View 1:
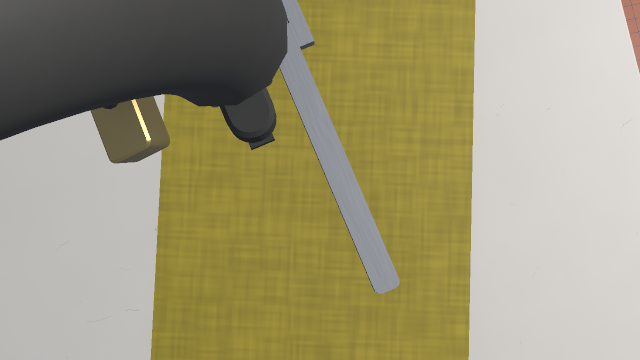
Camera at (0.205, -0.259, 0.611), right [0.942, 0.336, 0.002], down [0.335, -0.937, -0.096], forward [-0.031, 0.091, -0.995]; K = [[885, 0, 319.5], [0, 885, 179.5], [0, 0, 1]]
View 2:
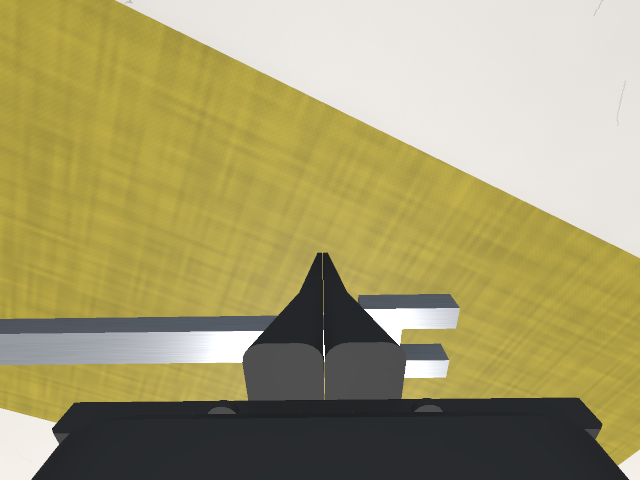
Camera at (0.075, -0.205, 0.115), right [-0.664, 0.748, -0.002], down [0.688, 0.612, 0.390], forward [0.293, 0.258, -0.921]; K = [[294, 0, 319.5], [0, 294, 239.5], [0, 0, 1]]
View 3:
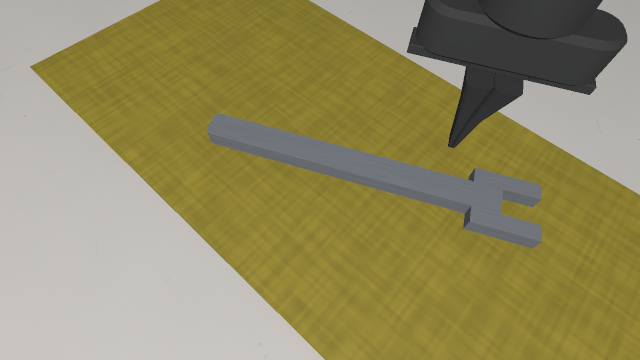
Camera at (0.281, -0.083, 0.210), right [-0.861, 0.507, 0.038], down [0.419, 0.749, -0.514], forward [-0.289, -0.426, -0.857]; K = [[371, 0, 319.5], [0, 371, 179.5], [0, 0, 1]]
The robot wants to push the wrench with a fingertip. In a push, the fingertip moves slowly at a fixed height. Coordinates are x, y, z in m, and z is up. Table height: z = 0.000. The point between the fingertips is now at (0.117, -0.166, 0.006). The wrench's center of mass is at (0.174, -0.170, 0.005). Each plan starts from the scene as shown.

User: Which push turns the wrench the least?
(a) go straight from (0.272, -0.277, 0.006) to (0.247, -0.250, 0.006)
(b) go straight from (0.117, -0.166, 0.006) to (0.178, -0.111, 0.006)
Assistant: (a)

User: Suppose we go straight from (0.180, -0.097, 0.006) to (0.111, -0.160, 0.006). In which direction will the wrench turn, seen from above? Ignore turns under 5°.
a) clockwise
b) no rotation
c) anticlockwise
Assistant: c

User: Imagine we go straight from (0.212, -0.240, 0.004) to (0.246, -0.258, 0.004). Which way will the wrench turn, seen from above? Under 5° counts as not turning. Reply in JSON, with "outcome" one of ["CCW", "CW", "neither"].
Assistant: {"outcome": "neither"}
